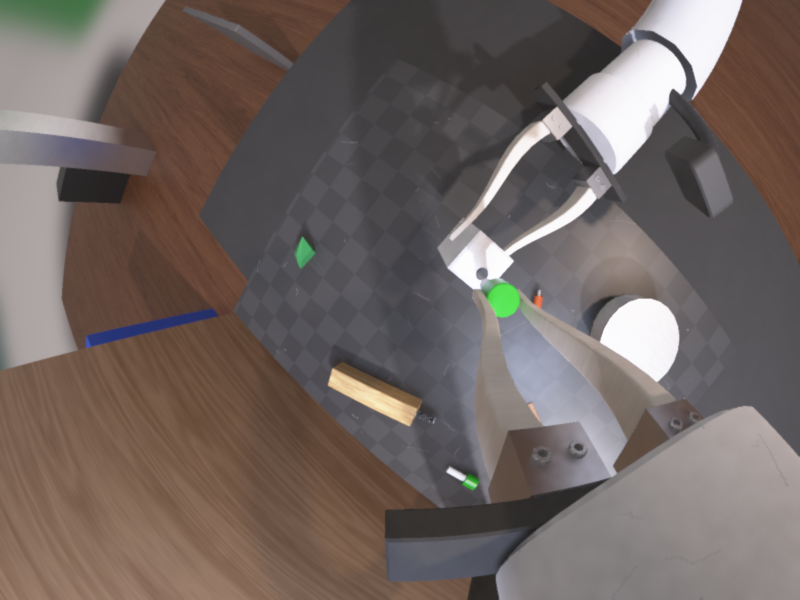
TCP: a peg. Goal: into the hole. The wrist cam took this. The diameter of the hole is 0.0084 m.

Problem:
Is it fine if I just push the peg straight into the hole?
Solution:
Not yet. Swing the peg's tail end 5 degrees right and 11 degrees down in the image, pivoting on its leading end. Shift the peg 3.0 mm up in the image. Then push it straight in.
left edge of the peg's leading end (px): (479, 285)
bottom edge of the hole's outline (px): (481, 280)
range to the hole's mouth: 19.6 cm
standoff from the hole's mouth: 11.2 mm
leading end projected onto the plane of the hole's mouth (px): (481, 278)
